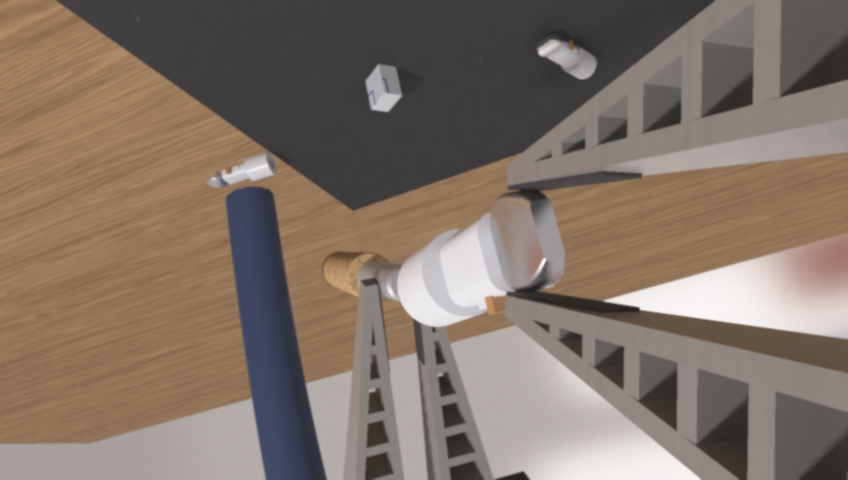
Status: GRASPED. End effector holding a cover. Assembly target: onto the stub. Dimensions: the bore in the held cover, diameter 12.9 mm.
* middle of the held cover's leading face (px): (435,286)
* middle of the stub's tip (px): (405,283)
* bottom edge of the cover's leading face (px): (438,326)
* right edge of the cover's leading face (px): (472,286)
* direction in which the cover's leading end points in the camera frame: [-0.31, 0.23, 0.92]
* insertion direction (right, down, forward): [-0.26, 0.01, 0.97]

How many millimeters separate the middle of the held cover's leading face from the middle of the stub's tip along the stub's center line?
Unclear from nearly end-on: roughly 13 to 36 mm. A look from the side would help.
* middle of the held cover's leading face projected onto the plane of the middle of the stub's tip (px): (410,281)

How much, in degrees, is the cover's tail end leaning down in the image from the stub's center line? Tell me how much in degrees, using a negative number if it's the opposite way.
-13

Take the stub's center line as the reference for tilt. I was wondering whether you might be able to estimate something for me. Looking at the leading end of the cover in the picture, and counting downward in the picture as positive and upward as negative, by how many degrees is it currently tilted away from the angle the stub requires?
+13°

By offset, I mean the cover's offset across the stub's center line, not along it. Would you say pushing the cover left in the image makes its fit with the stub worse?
No

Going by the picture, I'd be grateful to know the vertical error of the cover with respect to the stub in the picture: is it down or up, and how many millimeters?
Up, 0.6 mm

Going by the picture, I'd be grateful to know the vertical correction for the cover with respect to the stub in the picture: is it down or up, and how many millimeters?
Down, 0.6 mm

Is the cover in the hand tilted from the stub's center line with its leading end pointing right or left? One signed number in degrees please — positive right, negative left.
-4

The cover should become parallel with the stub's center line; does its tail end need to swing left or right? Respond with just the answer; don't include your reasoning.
left
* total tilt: 13°
